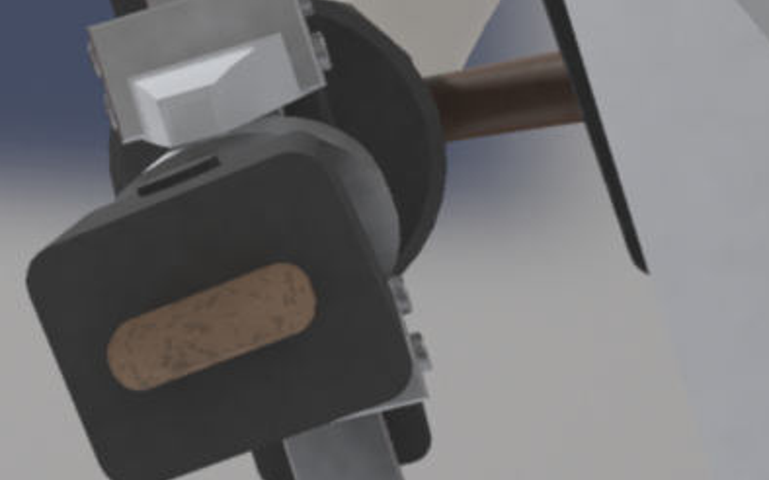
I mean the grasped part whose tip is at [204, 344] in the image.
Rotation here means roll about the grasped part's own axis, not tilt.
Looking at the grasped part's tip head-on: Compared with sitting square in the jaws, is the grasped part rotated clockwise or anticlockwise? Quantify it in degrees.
anticlockwise, 6°
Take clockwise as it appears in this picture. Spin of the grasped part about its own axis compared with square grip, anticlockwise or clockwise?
anticlockwise
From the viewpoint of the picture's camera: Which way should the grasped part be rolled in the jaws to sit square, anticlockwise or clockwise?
clockwise
